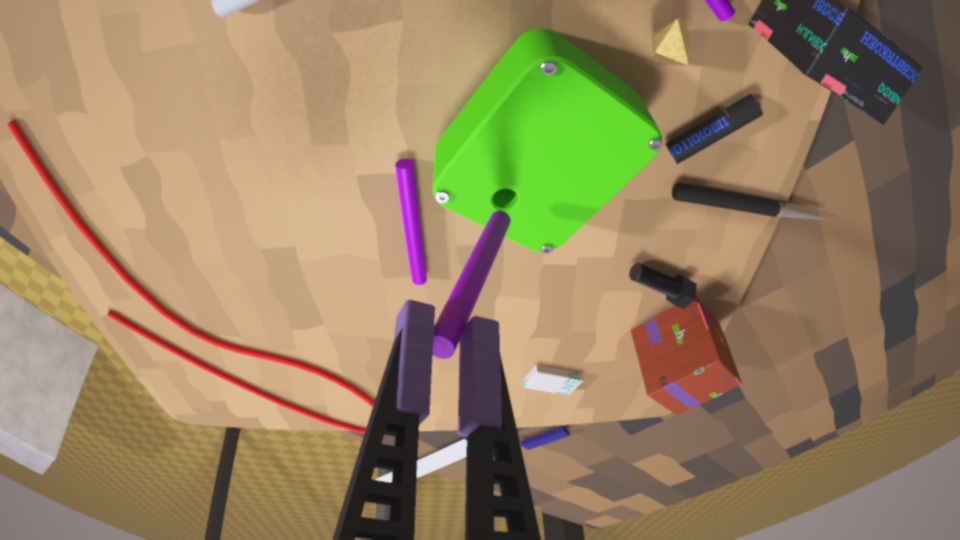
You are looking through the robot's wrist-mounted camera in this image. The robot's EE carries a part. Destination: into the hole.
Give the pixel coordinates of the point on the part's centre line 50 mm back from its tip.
[461, 301]

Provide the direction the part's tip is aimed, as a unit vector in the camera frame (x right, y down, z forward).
[0.25, -0.53, 0.81]

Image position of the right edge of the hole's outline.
[518, 198]

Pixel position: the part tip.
[500, 219]

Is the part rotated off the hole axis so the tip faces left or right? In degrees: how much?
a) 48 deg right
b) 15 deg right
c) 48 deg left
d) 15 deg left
b

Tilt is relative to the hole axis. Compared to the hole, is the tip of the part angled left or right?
Right.

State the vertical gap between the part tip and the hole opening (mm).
13.1 mm

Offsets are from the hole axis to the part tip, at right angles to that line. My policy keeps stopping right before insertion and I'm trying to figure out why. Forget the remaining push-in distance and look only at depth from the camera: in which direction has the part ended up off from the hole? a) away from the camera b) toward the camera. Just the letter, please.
b

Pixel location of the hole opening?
[505, 199]

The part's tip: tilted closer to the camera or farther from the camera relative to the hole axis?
Farther

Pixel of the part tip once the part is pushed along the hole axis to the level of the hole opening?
[498, 197]
